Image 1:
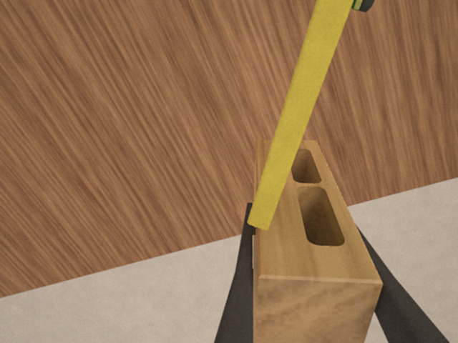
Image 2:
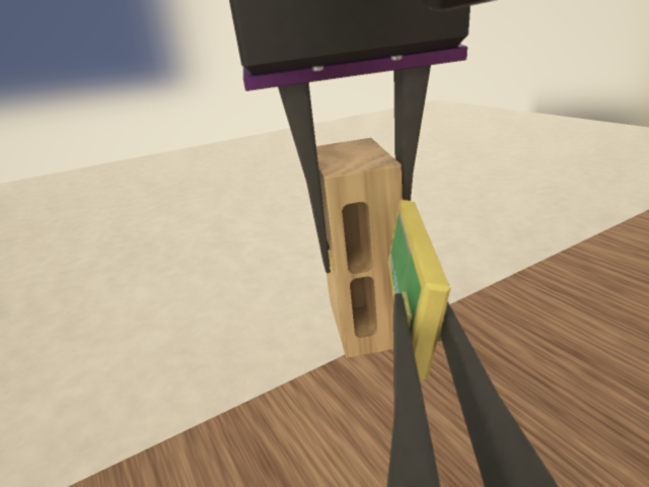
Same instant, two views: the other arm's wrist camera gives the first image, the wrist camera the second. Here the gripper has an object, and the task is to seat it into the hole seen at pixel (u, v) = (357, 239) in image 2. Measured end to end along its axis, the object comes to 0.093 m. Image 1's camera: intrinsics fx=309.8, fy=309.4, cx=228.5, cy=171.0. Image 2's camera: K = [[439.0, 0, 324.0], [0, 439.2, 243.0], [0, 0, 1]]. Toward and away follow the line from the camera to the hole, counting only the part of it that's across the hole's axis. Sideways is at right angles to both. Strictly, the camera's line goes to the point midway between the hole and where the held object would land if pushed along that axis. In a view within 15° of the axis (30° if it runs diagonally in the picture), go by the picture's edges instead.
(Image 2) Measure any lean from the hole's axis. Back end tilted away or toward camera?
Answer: toward
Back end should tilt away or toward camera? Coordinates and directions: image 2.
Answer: away
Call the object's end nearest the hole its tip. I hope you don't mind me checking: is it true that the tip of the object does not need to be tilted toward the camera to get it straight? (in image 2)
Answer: No
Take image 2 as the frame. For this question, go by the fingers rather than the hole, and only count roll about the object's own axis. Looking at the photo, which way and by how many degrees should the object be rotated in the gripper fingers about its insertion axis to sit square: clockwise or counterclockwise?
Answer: counterclockwise, 7°
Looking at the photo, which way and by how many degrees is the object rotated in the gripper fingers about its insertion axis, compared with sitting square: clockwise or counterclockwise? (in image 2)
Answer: clockwise, 7°
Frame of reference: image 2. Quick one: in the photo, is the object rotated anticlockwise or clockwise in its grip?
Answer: It's rotated clockwise in its grip.
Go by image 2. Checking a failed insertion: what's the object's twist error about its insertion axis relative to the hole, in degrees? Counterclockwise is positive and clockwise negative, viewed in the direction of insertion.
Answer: -13°
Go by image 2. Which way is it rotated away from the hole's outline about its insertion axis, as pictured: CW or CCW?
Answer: CW
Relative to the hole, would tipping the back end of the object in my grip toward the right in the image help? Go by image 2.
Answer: Yes
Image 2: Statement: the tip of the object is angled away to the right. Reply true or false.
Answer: true
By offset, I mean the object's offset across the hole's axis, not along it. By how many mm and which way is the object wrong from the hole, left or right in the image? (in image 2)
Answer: 20.5 mm right
